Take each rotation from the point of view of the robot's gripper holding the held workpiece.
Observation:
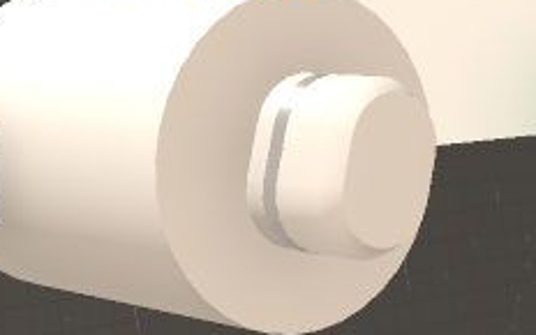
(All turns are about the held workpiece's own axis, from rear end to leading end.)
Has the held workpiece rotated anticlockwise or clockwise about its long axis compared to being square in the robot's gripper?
Anticlockwise
